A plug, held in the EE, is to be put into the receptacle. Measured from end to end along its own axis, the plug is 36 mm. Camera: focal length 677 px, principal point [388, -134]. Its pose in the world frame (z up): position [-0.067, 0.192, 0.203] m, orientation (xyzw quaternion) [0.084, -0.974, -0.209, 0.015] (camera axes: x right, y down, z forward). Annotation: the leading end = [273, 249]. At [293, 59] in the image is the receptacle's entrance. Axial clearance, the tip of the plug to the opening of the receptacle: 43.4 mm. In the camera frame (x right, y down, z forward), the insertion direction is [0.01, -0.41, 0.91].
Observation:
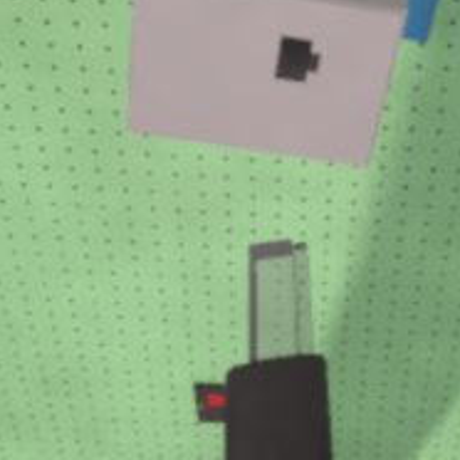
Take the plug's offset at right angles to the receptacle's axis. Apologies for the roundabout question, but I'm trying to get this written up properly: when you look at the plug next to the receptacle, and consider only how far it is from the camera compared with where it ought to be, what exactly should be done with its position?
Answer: Move it closer to the camera

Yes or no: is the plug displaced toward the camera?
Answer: No

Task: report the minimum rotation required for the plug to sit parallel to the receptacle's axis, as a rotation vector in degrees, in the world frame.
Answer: [23, 13, 0]

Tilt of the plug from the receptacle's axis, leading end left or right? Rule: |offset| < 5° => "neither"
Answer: Left

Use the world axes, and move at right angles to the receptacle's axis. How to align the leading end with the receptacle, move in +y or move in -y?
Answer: -y

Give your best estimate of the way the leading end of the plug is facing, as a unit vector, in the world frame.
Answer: [0.22, -0.38, -0.90]

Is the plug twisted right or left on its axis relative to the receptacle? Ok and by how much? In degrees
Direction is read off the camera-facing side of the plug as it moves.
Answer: 11° left

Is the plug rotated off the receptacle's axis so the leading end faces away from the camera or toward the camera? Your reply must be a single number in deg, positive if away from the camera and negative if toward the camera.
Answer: -23

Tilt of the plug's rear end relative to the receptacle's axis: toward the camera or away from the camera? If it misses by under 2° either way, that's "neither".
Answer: Away

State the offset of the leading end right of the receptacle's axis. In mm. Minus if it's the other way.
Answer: 2.8

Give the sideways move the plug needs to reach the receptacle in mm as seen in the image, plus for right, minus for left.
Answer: -2.8 mm

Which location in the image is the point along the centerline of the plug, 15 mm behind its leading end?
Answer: [276, 363]

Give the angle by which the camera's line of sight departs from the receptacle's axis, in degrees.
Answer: 41

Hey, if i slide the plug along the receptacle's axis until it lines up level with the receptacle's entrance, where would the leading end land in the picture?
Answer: [304, 67]

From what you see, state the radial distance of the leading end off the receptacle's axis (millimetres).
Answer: 3.2
